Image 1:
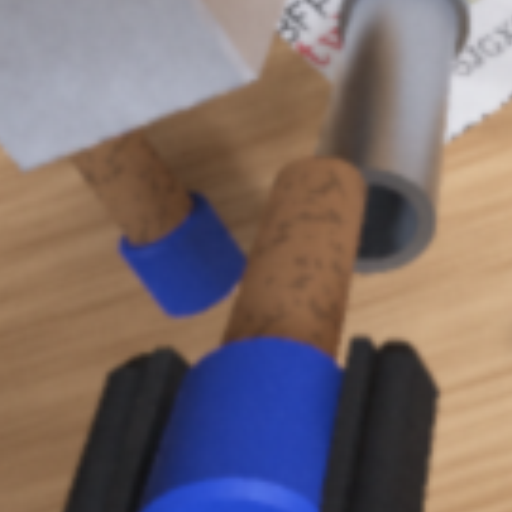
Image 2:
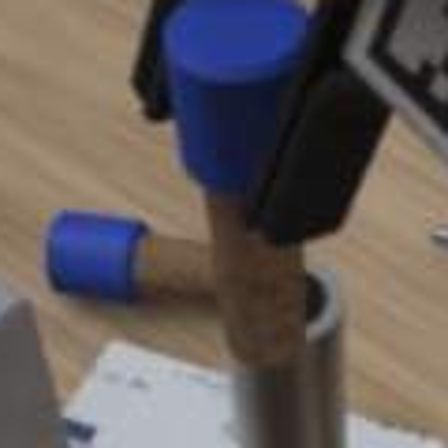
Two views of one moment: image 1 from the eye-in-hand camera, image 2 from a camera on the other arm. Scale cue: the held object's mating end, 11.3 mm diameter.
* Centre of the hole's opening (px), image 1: [367, 222]
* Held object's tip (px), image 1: [319, 191]
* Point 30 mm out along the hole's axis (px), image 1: [329, 430]
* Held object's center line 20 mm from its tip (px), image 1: [287, 318]
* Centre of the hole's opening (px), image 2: [282, 298]
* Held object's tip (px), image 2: [265, 337]
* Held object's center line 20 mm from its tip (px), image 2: [255, 219]
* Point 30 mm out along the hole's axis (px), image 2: [269, 110]
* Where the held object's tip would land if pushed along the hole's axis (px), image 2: [265, 338]
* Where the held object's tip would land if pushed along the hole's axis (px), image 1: [319, 190]

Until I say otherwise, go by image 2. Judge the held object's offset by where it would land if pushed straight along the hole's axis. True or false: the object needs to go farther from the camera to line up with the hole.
True

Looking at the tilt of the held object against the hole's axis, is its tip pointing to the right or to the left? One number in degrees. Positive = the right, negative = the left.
0
